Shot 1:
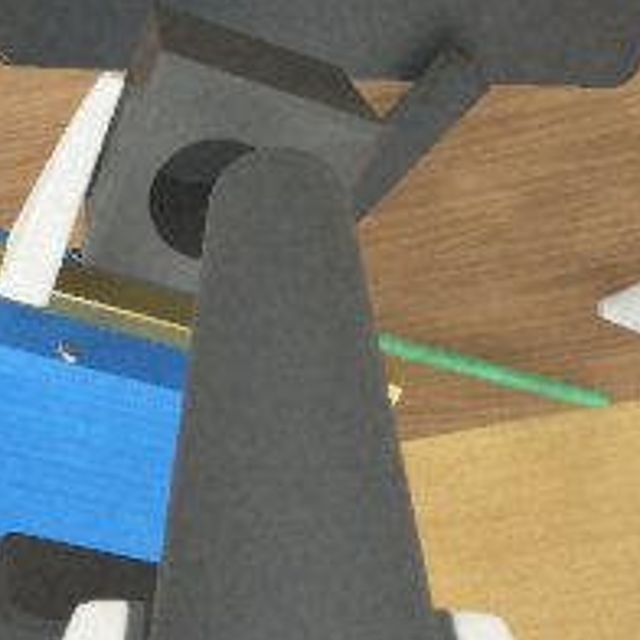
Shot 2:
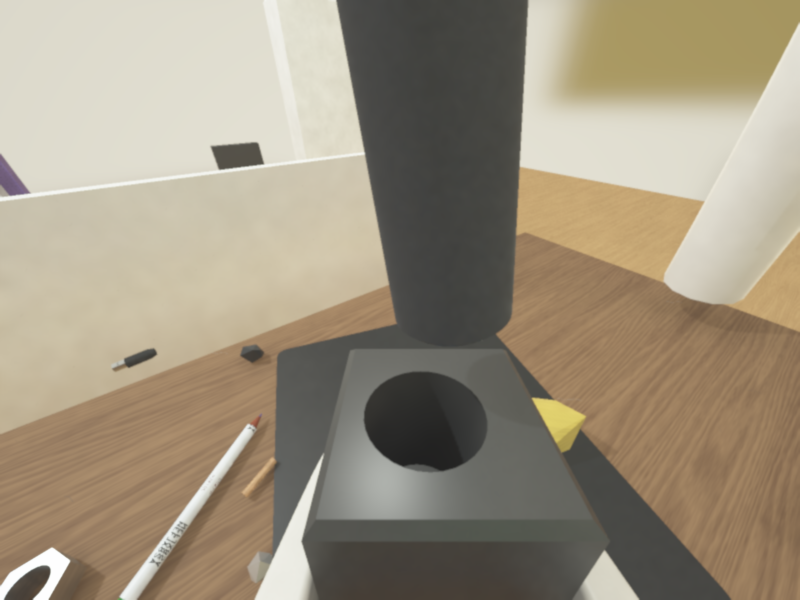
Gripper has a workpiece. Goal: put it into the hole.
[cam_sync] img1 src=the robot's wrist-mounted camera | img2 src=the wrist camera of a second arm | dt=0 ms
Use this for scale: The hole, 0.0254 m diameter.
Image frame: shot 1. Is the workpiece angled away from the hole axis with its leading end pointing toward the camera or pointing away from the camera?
Away
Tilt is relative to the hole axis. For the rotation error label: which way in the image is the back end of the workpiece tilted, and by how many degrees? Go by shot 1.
Left, 8.2°
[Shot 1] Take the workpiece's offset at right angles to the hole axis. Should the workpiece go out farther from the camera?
Yes
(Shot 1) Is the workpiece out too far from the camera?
No
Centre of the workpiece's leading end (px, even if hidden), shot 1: (279, 208)
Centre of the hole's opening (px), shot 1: (216, 201)
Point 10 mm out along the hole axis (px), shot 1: (222, 225)
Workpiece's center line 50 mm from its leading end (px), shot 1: (285, 390)
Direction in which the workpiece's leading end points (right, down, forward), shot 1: [0.07, -0.35, 0.93]
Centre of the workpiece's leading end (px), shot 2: (451, 316)
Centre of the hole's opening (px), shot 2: (424, 412)
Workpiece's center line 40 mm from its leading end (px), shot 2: (435, 81)
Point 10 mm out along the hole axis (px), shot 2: (426, 375)
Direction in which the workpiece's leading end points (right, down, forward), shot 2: [0.15, 0.86, 0.48]
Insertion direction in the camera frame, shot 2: [0.00, 0.89, 0.45]
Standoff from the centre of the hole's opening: 18 mm
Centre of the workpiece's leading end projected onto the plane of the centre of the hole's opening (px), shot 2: (445, 380)
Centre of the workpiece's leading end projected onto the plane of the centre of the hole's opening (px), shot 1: (263, 166)
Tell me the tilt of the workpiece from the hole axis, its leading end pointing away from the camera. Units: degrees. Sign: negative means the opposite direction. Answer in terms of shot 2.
3.9
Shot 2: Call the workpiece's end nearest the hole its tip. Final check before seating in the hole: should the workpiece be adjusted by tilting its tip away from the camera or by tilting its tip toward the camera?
It should be adjusted by tilting its tip 3.9° toward the camera.
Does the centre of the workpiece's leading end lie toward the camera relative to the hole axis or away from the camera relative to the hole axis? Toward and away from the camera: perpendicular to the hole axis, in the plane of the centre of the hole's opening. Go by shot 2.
Away
